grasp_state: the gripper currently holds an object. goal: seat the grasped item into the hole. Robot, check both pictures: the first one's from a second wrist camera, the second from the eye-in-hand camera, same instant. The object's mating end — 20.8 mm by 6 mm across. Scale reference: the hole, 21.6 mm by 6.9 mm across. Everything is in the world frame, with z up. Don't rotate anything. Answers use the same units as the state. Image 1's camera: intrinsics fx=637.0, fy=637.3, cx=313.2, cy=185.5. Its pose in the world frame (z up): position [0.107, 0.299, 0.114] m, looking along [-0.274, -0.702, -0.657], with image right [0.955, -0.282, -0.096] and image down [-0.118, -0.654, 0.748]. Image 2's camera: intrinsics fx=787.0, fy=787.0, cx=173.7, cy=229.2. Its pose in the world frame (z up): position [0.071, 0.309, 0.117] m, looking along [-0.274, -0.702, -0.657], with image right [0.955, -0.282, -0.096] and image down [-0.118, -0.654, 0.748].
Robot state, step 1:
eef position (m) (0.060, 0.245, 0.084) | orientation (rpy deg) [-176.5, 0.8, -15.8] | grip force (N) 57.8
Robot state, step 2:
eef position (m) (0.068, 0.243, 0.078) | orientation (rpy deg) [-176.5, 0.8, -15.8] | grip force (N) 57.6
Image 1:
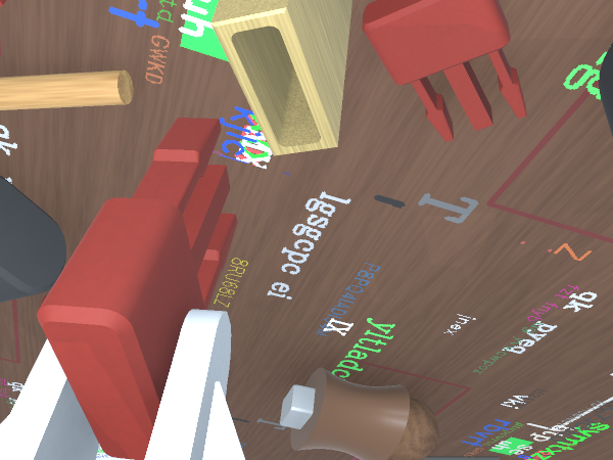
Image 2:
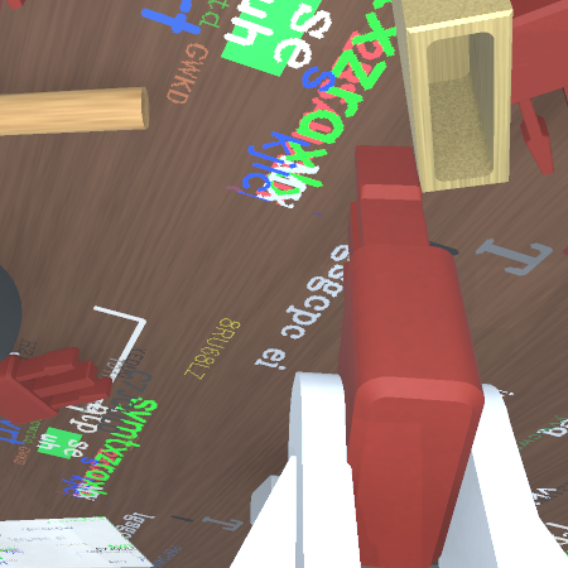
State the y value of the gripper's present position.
0.243 m

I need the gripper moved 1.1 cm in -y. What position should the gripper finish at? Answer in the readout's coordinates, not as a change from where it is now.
(0.068, 0.232, 0.078)

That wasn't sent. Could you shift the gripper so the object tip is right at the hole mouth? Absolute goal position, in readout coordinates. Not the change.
(0.079, 0.248, 0.068)
